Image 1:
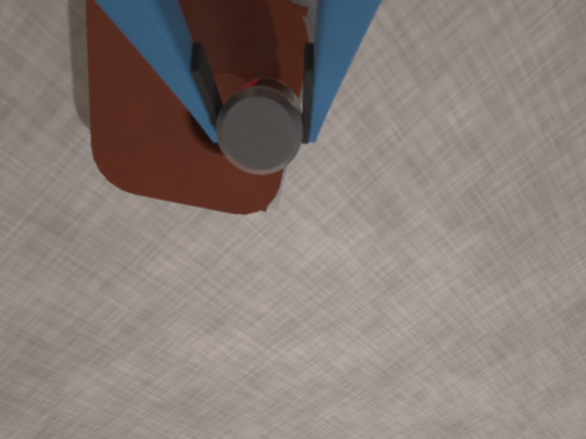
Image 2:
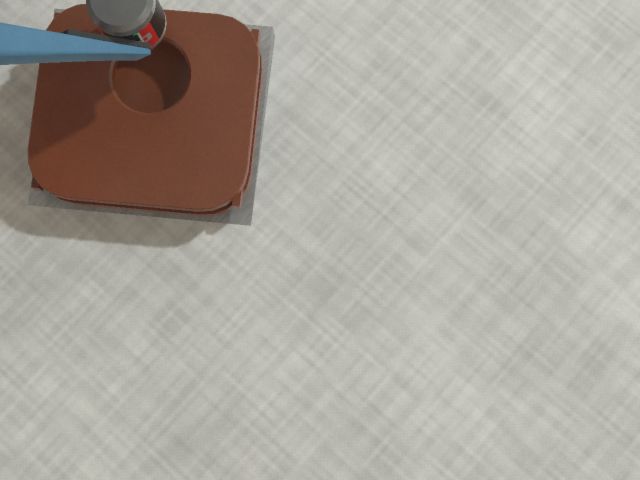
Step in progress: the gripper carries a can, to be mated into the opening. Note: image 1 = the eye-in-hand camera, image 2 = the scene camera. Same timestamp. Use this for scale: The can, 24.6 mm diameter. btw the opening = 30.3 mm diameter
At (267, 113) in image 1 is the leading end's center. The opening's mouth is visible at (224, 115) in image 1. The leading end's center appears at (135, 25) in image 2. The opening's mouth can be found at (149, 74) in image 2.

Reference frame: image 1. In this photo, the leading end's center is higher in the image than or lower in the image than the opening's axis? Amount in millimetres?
higher, 2 mm

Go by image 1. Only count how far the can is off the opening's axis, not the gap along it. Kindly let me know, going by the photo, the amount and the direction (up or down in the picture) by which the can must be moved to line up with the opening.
Down, 2 mm

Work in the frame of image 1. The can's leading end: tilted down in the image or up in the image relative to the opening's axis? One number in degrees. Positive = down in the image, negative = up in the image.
0

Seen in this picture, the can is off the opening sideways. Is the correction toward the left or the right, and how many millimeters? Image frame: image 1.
Toward the left, 17 mm

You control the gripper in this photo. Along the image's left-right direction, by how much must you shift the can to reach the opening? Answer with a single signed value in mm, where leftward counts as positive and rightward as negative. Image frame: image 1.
+17 mm

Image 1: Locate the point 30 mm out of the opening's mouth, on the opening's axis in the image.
(207, 133)

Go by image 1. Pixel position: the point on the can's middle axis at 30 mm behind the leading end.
(259, 133)

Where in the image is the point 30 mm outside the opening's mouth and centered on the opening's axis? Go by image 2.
(135, 52)

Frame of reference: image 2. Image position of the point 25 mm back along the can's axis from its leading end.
(122, 4)

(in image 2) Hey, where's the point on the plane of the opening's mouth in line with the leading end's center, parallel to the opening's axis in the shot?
(140, 33)

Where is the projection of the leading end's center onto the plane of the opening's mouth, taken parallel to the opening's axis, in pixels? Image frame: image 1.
(268, 108)
